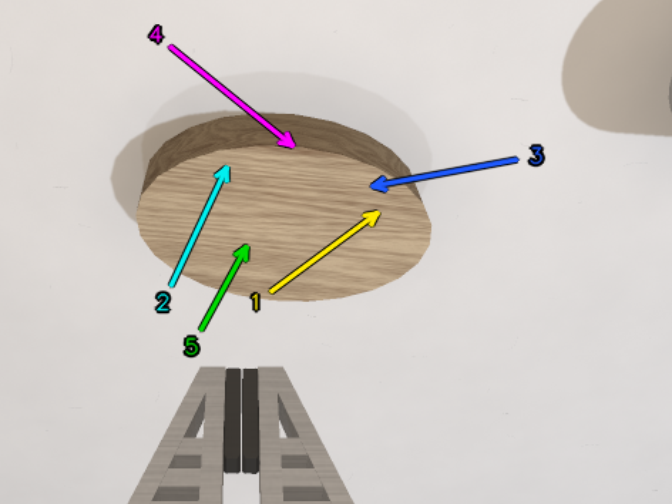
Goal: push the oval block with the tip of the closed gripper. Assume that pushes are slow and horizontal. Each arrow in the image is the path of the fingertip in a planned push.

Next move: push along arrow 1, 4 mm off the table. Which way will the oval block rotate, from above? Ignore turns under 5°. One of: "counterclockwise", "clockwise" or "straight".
counterclockwise
